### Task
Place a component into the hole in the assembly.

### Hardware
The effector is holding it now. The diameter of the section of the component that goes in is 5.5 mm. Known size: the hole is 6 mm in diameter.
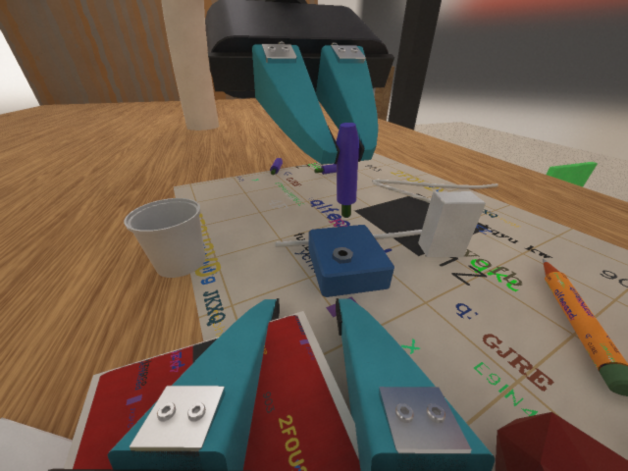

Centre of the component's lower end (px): (346, 216)
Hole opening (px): (342, 253)
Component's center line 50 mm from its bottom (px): (347, 127)
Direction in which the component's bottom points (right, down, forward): [0.08, 0.78, 0.62]
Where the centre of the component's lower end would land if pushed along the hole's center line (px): (343, 244)
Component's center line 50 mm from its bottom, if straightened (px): (354, 125)
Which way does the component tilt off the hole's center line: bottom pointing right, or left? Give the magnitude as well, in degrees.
Right, 3°
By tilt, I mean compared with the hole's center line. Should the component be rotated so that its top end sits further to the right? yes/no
yes
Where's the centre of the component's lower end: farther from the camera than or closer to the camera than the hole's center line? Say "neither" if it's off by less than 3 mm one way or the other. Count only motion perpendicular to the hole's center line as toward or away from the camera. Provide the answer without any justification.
Farther
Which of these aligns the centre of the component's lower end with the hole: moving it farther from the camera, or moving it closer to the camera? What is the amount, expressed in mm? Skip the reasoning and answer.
Closer, 8.8 mm
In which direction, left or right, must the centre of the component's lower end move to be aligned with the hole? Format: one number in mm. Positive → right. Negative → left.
-0.1
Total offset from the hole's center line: 8.8 mm
